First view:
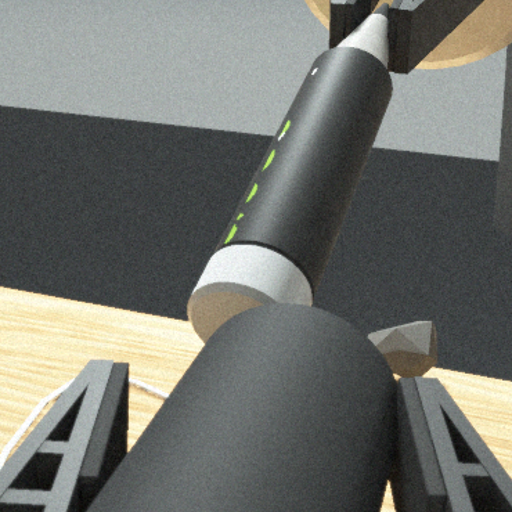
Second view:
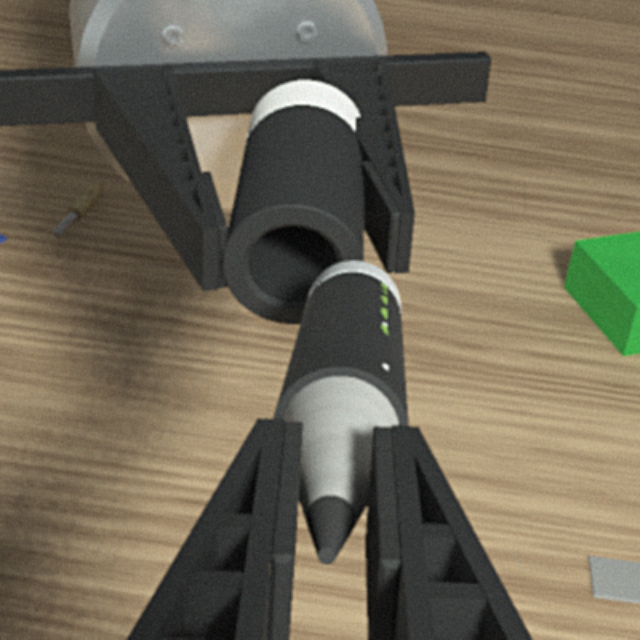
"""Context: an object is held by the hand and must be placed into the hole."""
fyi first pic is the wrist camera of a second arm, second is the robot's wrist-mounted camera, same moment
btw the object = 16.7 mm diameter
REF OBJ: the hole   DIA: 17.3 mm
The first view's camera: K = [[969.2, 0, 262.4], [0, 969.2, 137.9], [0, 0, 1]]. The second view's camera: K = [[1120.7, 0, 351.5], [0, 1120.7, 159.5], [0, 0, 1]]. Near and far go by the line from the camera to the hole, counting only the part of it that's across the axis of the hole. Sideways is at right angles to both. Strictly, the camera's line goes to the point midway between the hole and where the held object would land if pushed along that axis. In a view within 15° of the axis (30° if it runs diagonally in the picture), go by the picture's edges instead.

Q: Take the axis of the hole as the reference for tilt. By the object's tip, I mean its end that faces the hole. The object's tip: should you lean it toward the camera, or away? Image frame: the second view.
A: toward
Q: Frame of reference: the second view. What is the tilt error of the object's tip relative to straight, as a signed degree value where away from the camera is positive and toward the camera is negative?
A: +21°
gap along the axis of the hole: 13 mm
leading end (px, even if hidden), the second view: (354, 305)
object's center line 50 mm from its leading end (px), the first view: (328, 131)
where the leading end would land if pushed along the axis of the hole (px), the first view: (209, 374)
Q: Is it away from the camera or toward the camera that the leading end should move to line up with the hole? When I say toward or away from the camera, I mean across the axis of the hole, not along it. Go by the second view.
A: away
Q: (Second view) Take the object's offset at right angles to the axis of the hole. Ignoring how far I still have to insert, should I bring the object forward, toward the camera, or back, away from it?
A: I should bring it back.
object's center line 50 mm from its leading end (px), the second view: (344, 392)
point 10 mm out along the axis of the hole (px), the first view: (312, 363)
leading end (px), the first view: (239, 329)
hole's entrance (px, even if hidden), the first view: (295, 400)
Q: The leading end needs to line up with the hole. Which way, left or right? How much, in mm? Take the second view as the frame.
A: left, 12 mm
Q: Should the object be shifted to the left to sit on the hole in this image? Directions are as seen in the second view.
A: Yes
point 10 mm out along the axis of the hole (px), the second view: (290, 297)
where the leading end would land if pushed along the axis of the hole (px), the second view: (354, 265)
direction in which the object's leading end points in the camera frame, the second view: [0.03, -0.10, 0.99]
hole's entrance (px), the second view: (293, 267)
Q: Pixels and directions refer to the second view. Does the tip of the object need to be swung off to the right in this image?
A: No.
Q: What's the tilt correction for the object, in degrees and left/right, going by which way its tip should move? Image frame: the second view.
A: 2° left
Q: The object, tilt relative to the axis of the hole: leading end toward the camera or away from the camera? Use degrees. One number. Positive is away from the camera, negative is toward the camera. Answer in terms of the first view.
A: 20
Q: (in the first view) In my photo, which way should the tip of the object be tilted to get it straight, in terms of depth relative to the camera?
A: Toward the camera
